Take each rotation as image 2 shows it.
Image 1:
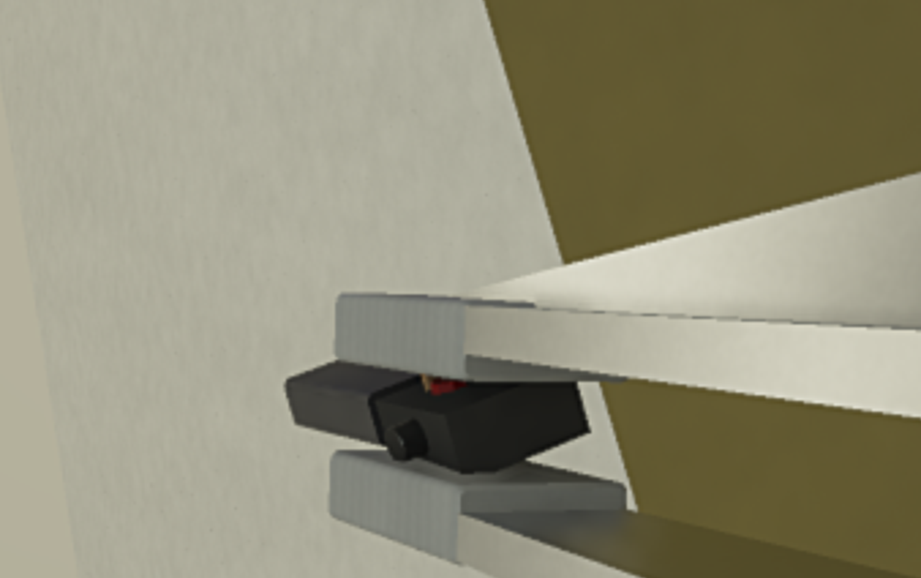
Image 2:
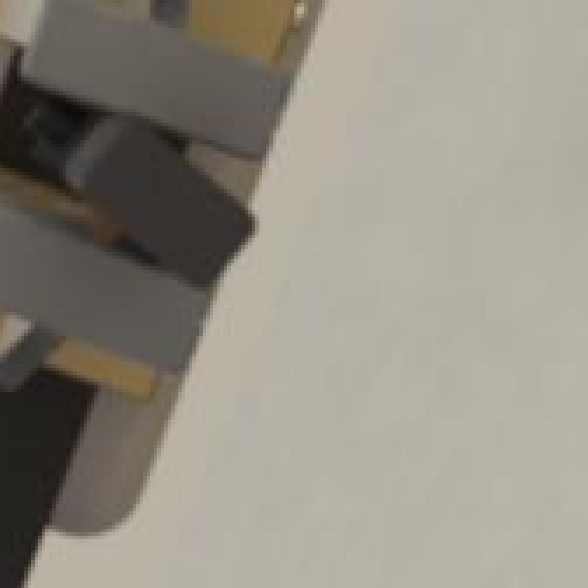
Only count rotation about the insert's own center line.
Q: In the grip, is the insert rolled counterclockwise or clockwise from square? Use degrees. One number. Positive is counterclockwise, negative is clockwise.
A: -20
